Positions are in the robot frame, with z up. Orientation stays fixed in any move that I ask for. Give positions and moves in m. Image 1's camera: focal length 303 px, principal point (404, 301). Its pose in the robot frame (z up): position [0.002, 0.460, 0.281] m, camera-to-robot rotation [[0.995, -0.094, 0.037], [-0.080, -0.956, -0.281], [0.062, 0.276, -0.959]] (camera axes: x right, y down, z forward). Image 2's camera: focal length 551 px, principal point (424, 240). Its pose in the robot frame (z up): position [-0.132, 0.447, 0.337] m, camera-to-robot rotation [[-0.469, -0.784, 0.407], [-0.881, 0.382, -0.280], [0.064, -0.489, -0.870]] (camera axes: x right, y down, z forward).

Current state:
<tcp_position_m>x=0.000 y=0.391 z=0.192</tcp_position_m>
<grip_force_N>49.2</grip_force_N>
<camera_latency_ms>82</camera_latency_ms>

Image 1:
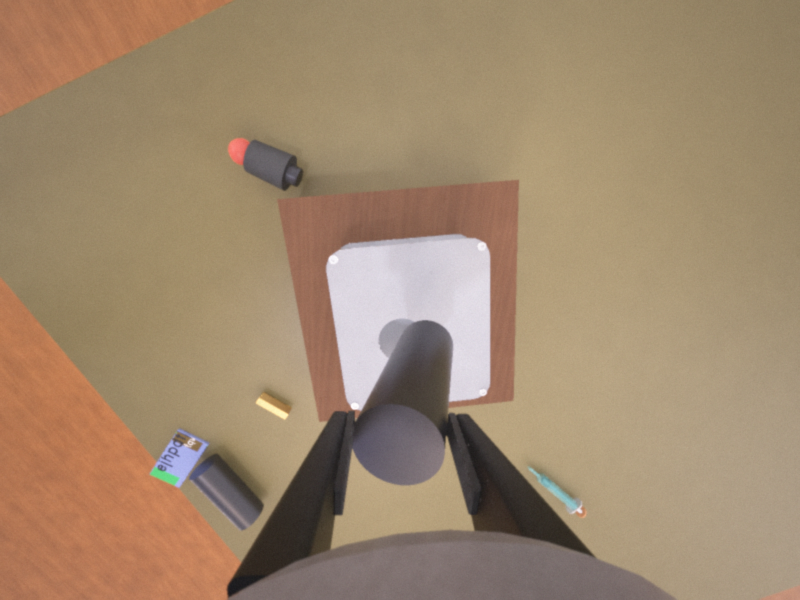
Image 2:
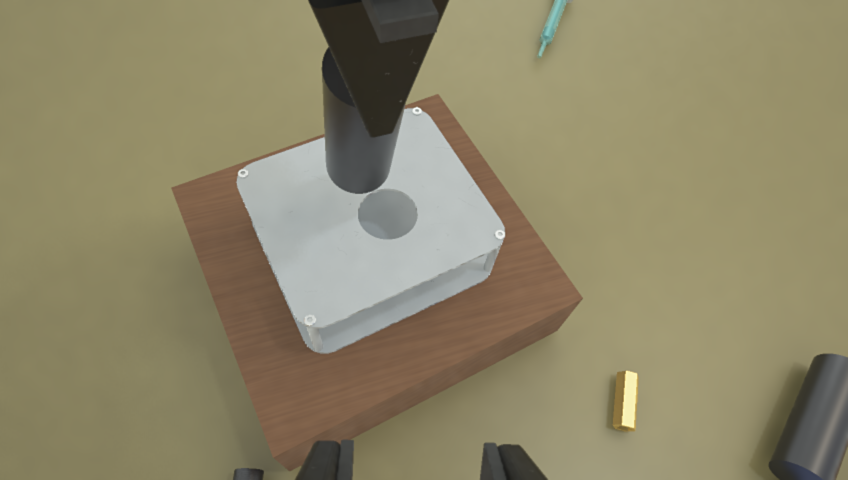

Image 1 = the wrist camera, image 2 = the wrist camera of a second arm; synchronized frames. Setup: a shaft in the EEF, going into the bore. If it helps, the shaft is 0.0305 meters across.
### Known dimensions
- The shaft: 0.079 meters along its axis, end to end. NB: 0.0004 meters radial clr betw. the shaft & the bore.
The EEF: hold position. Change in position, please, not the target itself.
x=0.000 y=0.000 z=0.000
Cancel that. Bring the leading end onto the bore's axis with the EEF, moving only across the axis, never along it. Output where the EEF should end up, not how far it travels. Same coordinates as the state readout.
x=-0.013 y=0.382 z=0.192
